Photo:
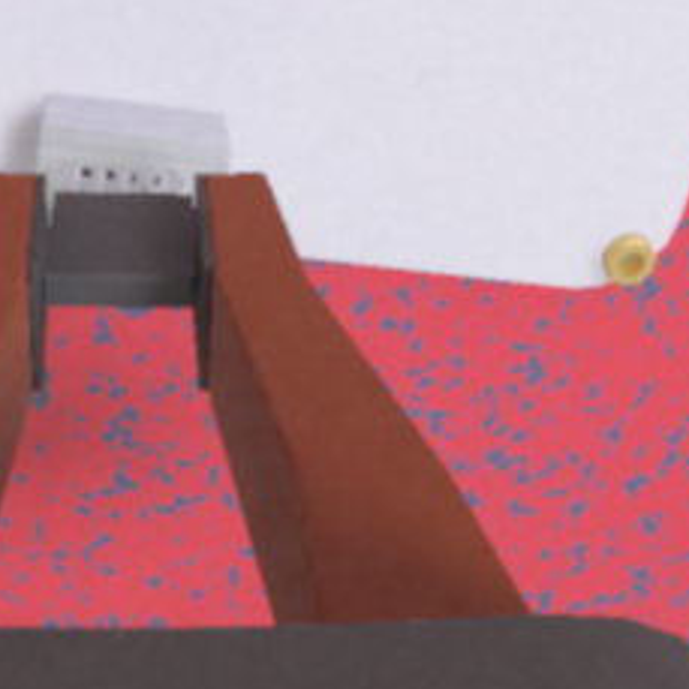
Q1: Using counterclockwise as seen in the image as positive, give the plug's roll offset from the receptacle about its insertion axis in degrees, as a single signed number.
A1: 8

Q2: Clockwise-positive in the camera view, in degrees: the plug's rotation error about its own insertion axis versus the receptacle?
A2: -8°

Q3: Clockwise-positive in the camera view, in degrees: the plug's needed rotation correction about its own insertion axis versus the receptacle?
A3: 8°

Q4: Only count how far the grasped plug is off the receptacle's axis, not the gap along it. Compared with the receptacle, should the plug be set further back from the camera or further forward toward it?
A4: Further back

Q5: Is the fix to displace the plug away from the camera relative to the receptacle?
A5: Yes

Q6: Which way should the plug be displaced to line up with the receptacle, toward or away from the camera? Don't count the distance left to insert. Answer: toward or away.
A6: away

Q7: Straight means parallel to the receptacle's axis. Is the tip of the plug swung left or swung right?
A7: It's swung right.
